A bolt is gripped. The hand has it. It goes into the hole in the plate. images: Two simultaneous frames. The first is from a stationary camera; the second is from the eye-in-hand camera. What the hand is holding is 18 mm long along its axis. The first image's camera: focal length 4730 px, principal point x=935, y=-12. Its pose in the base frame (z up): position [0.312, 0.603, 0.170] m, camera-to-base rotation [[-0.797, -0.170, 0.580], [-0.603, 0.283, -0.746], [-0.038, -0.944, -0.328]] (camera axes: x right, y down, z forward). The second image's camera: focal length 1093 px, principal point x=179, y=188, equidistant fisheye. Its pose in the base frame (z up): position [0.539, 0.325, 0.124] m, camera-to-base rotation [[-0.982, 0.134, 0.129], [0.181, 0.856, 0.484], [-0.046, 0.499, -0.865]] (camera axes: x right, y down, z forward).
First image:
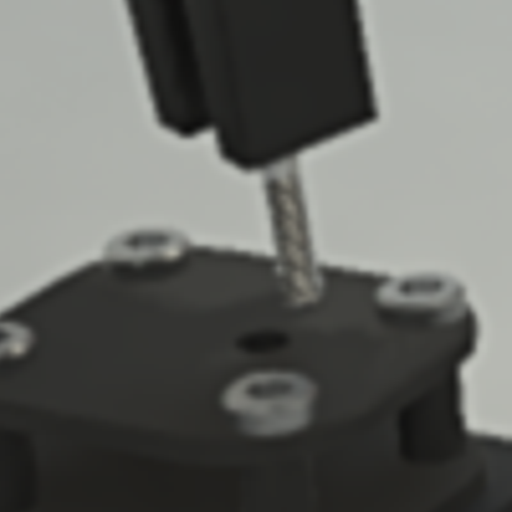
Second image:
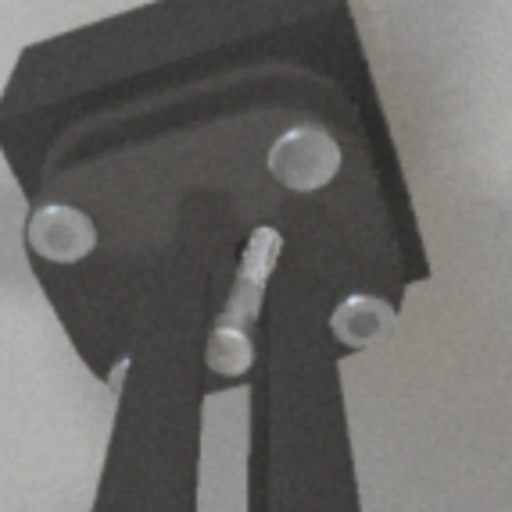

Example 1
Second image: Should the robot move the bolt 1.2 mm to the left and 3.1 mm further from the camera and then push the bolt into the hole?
Not yet. Tilt the bolt's rear end 11 degrees to the right and 2 degrees further from the camera, pivoting on its tip. Then make that move, and guide it straight in.
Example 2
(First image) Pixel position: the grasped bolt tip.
x=303, y=300
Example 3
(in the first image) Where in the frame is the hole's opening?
x=262, y=341
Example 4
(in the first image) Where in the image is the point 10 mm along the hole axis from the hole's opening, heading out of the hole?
x=250, y=214
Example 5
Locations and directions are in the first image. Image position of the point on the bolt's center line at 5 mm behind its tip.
x=291, y=233
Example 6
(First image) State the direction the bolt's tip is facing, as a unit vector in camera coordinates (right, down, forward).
[0.15, 0.97, 0.17]
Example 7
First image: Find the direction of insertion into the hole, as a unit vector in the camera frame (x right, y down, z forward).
[0.04, 0.94, 0.33]
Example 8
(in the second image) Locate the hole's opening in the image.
x=254, y=253
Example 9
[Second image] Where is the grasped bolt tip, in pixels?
x=266, y=240
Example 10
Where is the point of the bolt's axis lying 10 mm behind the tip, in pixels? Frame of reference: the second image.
x=246, y=297
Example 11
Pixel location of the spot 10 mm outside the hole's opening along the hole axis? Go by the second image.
x=255, y=313
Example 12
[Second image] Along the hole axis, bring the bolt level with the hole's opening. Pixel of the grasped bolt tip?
x=265, y=225
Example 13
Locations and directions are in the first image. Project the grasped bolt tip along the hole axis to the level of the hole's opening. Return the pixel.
x=306, y=332
